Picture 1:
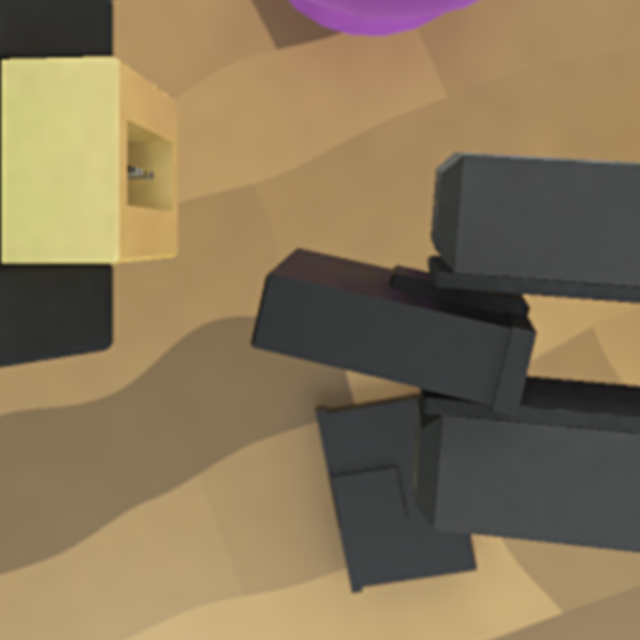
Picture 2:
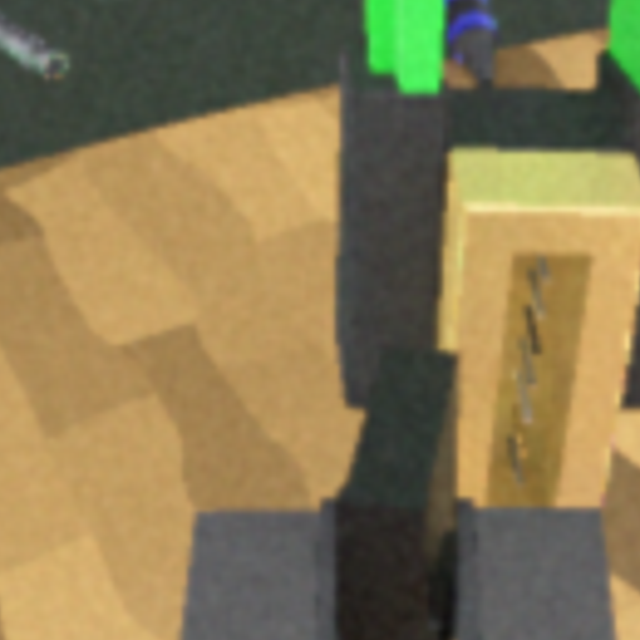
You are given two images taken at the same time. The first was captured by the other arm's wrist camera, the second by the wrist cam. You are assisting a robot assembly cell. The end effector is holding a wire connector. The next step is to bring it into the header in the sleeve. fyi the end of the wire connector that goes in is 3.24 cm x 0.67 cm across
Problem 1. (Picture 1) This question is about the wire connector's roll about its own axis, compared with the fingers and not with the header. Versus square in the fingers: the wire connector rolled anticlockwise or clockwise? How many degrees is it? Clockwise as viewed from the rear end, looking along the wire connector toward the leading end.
0°
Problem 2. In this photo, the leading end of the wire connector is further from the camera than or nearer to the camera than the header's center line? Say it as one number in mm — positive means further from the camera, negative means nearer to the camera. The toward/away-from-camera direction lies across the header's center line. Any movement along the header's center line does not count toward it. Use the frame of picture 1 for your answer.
2
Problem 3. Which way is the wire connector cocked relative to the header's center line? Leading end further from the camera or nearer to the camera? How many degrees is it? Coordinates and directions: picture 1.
Further, 1°
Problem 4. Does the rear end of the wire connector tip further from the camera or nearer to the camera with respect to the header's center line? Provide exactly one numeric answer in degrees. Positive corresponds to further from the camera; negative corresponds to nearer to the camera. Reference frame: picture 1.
-1
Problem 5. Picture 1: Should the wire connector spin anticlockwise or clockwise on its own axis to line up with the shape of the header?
Clockwise
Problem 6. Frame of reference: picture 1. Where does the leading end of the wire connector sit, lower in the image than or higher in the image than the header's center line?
Lower
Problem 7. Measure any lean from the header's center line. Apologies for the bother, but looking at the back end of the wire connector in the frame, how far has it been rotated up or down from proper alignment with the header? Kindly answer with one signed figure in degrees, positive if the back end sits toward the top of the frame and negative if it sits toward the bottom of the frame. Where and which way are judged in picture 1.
-13°
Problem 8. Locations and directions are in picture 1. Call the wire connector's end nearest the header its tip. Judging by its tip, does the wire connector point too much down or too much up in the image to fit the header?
up
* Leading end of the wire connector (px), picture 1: (274, 292)
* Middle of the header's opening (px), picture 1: (152, 170)
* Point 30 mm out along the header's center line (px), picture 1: (474, 167)
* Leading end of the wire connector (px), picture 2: (422, 491)
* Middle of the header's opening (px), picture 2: (534, 396)
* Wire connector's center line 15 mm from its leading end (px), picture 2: (398, 600)
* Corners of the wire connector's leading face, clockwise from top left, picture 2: (383, 343), (460, 349), (456, 621), (389, 615)
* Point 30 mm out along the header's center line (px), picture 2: (579, 614)
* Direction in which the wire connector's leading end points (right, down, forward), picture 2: [0.14, -0.70, 0.70]
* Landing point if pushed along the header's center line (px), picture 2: (412, 412)
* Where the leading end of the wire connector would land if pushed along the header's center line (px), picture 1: (154, 291)
